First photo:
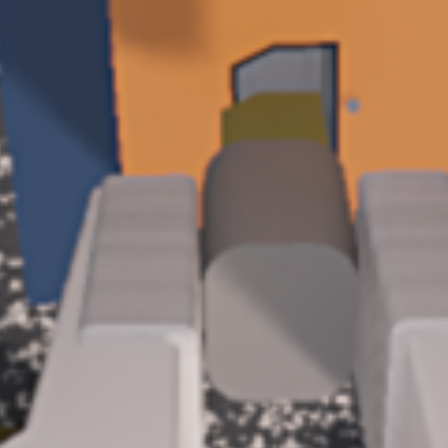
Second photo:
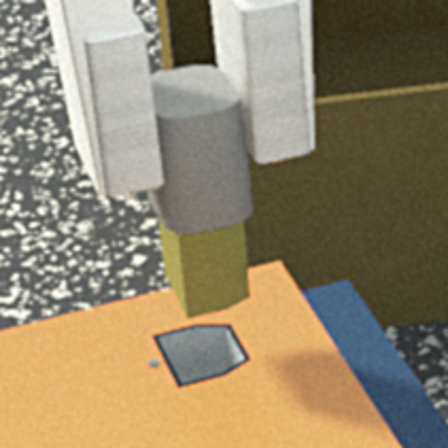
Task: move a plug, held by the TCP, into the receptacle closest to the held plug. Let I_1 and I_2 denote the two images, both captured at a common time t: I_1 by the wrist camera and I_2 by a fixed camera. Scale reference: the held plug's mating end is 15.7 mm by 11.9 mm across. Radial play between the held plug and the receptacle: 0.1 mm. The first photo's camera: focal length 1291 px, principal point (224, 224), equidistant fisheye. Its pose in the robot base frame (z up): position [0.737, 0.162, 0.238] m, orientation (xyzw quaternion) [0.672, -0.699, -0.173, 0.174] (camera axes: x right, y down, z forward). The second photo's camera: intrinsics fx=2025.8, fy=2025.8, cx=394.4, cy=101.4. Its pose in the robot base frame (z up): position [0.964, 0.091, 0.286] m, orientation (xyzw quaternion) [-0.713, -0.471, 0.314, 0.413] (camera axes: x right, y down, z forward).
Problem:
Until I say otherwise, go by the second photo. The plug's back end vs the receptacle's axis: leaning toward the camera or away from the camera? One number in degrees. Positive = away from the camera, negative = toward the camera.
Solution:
0.8
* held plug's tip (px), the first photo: (269, 149)
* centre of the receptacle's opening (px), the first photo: (285, 107)
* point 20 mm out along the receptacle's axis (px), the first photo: (294, 175)
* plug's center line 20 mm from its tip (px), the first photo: (274, 230)
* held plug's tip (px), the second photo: (209, 289)
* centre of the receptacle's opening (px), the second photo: (202, 351)
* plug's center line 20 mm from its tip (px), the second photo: (198, 189)
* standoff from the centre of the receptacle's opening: 12 mm
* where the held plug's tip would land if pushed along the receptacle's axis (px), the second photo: (215, 346)
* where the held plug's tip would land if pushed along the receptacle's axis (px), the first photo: (265, 110)
